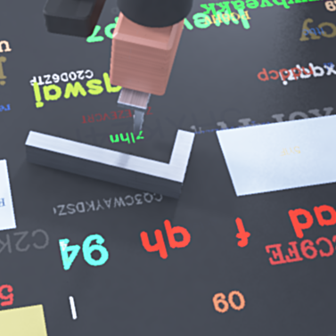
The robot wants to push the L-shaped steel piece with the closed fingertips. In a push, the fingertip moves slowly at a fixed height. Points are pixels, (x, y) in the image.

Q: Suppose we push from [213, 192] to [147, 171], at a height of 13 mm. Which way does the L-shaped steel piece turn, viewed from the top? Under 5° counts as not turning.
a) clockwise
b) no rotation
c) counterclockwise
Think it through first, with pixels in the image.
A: In the image, it goes mostly left.
The center of mass is at [120, 163].
The push's line passes through the center of mass.
Pushing left, through the center of mass, slides it with almost no turn.
Answer: b
